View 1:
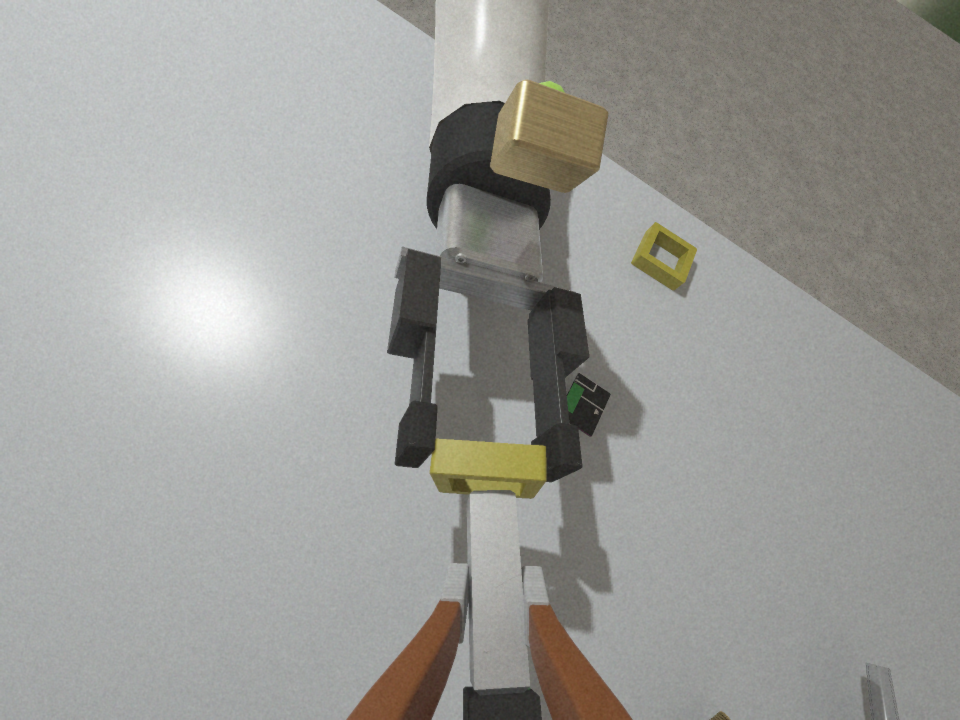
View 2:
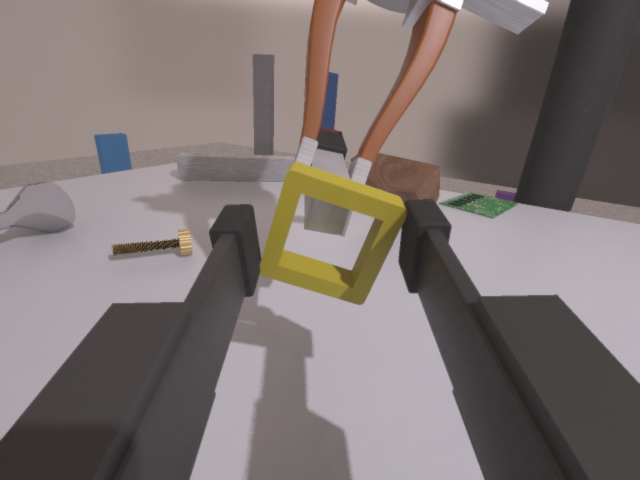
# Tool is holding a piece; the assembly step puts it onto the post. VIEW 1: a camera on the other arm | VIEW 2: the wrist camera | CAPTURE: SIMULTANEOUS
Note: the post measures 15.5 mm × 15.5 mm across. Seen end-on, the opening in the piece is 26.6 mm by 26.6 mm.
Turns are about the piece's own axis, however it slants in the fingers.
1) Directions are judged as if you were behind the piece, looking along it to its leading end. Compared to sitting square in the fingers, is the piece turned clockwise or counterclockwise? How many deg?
Clockwise, 20°

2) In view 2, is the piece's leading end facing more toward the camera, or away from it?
Away
